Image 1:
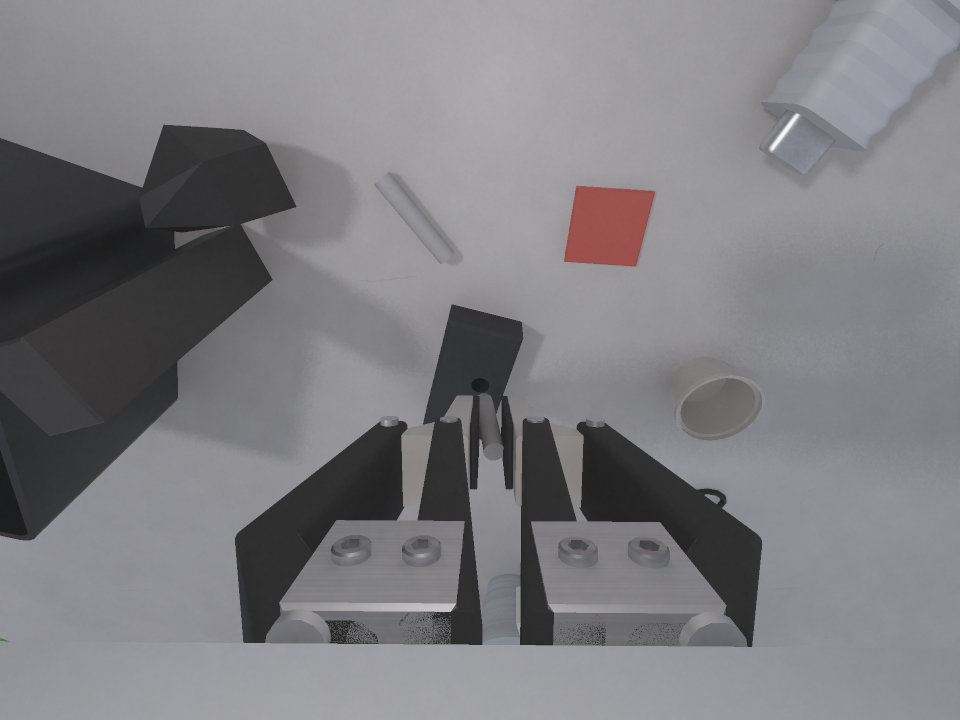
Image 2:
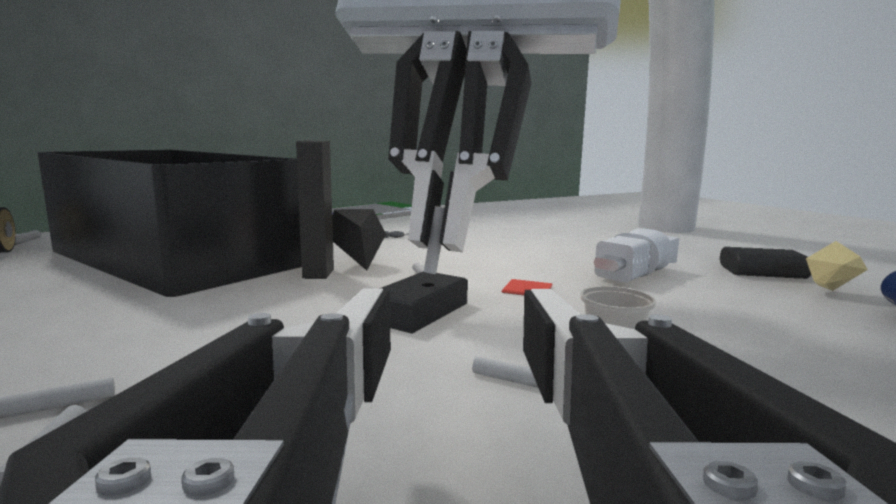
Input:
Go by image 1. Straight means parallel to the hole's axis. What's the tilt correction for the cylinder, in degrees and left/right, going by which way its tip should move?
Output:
6.9° right
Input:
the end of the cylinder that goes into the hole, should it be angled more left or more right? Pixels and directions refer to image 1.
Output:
right
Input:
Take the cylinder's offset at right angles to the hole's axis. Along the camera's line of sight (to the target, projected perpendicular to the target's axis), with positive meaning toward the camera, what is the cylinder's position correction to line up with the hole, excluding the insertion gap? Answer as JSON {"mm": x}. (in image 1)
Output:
{"mm": 2}
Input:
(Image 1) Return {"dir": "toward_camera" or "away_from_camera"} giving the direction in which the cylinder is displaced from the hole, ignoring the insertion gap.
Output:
{"dir": "away_from_camera"}
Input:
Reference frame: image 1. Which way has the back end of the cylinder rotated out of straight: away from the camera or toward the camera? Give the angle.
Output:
Toward the camera, 9.1°
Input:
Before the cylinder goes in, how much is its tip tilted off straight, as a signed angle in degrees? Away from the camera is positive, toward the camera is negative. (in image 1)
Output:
+9.1°
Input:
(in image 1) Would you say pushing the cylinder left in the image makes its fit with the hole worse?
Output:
No
